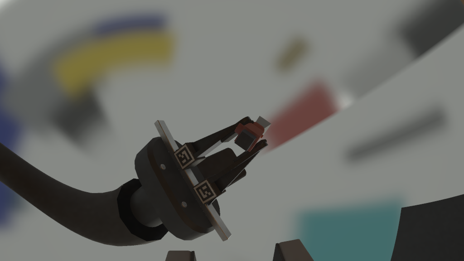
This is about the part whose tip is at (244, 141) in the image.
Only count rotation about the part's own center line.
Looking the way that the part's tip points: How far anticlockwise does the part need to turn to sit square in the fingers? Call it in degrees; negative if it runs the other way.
20
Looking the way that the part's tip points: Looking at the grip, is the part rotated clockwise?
Yes
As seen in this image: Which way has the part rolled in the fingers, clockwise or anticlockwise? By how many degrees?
20° anticlockwise
